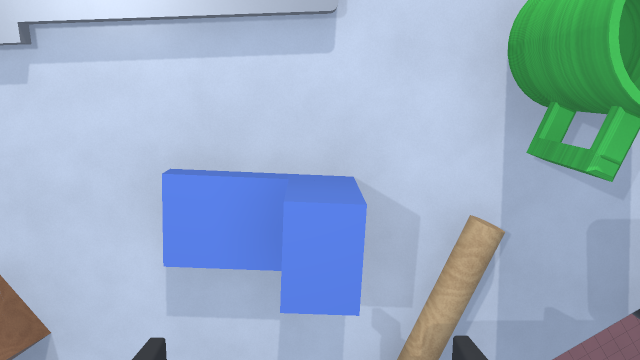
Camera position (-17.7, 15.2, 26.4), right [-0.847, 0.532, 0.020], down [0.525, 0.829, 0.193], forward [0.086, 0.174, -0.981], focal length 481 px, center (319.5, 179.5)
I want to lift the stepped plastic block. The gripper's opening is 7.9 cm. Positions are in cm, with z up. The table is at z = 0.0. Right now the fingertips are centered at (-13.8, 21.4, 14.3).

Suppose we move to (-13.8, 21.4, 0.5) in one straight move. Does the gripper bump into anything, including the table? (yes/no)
yes

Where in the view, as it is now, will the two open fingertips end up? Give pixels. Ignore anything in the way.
(239, 217) and (380, 217)

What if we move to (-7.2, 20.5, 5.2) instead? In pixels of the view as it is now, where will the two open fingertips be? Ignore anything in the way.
(97, 303) and (265, 302)

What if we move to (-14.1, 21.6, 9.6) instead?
(213, 285) and (424, 284)

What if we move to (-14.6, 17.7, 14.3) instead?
(110, 231) and (412, 231)

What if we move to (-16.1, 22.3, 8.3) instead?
(272, 260) and (470, 259)

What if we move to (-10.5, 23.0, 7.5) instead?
(171, 334) and (356, 333)
